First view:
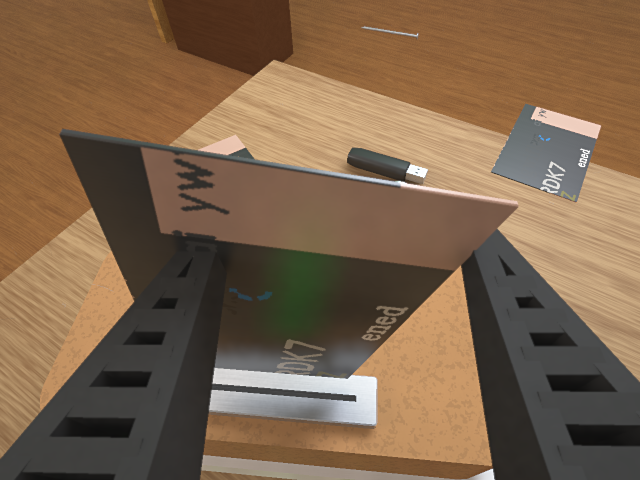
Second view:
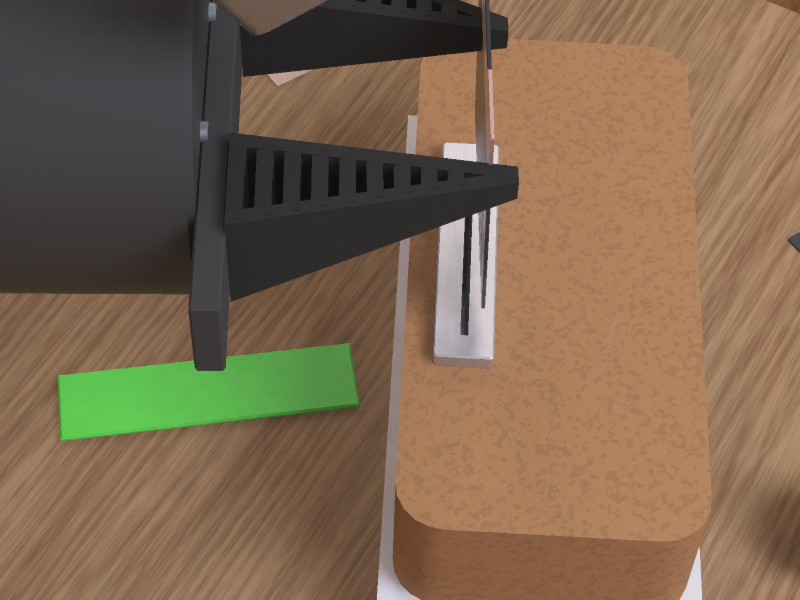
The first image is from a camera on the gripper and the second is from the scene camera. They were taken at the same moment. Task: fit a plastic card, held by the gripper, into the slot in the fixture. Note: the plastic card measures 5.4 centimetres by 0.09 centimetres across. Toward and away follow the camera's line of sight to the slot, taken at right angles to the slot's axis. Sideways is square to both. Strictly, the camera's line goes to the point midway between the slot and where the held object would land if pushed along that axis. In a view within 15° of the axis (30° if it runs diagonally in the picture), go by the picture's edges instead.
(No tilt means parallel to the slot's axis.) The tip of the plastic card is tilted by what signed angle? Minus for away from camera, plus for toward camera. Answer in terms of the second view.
-13.1°
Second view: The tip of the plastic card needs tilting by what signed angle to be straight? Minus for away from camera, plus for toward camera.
+13.1°
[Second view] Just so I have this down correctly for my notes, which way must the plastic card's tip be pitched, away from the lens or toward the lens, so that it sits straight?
Toward
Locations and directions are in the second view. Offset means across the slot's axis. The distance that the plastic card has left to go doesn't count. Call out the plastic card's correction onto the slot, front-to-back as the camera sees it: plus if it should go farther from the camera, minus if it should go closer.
-2.0 mm
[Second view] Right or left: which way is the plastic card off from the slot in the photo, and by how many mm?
Right, 2.2 mm
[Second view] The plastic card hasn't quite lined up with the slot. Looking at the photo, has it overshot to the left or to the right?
It has overshot to the right.
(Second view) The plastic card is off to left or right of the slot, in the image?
Right
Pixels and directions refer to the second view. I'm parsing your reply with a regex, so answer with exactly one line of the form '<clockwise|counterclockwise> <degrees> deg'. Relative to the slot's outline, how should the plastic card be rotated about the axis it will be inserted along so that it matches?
clockwise 3.6 deg
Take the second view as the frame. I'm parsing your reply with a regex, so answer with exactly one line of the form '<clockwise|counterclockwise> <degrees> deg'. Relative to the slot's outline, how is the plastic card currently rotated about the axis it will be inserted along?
counterclockwise 3.6 deg
